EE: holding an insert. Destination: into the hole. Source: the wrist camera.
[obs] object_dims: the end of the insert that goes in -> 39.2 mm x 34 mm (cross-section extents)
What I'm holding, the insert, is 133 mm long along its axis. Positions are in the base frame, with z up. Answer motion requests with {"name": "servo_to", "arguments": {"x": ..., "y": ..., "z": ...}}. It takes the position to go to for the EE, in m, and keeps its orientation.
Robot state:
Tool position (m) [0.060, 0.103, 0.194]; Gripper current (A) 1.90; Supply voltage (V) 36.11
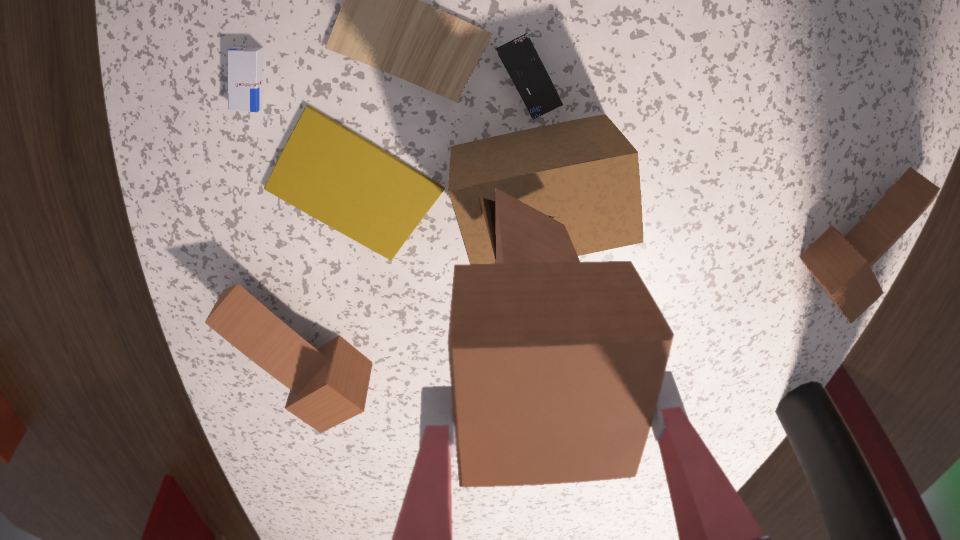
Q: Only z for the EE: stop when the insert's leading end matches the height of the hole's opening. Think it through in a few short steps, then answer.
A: Now at [0.060, 0.103, 0.194]
Move by [0.000, 0.000, -0.013]
x: 0.060 + 0.000 = 0.060
y: 0.103 + 0.000 = 0.103
z: 0.194 - 0.013 = 0.181
=> {"name": "servo_to", "arguments": {"x": 0.060, "y": 0.103, "z": 0.181}}
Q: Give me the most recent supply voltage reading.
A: 36.11 V
